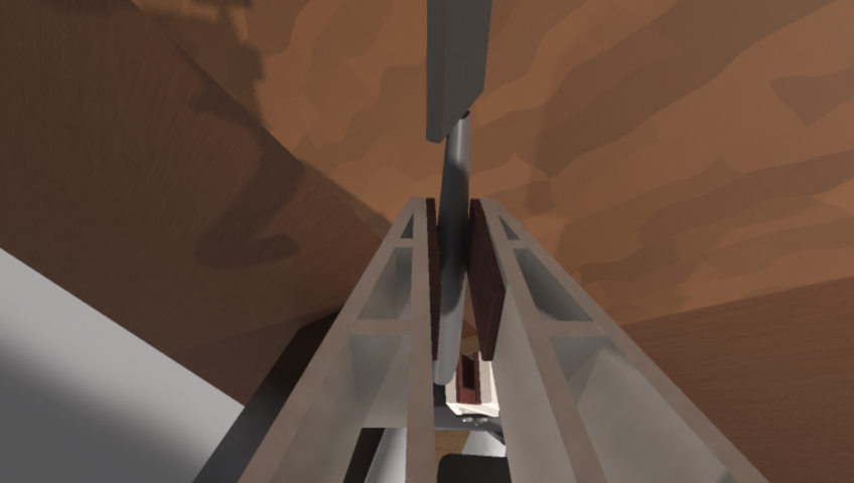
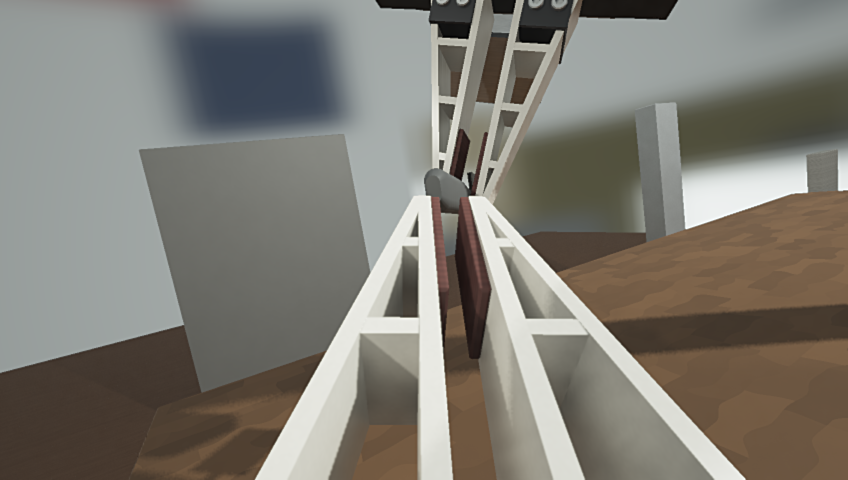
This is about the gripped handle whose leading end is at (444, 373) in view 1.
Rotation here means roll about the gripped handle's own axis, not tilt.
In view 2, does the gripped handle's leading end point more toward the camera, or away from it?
Toward
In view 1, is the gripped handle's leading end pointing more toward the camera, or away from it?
Away
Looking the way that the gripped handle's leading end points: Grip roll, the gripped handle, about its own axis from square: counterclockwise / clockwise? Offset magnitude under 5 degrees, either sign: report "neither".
Clockwise
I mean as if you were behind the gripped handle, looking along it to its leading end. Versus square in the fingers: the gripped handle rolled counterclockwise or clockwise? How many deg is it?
20 degrees clockwise
